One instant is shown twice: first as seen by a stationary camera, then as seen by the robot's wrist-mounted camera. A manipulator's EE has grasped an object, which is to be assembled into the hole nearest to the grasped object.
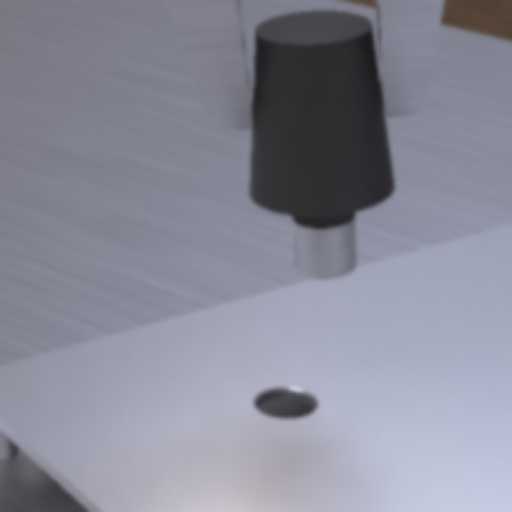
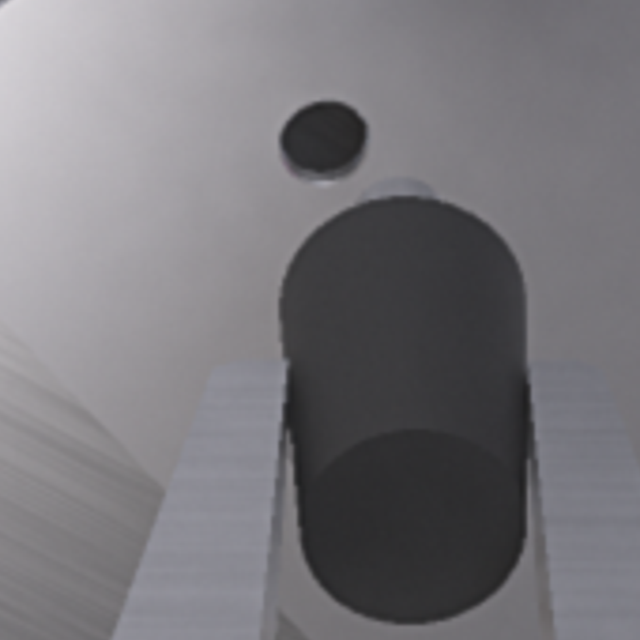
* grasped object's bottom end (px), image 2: [398, 219]
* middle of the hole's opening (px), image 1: [286, 402]

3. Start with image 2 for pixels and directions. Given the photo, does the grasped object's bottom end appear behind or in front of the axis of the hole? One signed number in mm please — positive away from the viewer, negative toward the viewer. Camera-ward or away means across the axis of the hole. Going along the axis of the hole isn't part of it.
-4.0

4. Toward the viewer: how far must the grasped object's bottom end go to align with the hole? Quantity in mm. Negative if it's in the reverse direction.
-4.0
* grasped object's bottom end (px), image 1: [326, 267]
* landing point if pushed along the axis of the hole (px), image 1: [320, 389]

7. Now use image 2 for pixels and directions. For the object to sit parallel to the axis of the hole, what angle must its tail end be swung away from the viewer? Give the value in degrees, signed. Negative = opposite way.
1
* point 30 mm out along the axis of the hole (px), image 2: [348, 312]
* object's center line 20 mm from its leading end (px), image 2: [405, 353]
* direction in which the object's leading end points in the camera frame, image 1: [0.05, 0.85, 0.52]
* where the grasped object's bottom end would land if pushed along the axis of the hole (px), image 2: [374, 101]
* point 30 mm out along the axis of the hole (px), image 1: [292, 237]
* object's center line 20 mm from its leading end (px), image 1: [320, 150]
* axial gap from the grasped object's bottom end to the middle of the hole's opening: 22.9 mm
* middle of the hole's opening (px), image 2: [325, 143]

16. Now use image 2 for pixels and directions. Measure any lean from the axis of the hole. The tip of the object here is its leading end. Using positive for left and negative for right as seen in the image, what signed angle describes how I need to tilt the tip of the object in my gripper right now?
5°

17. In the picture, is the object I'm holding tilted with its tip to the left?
No
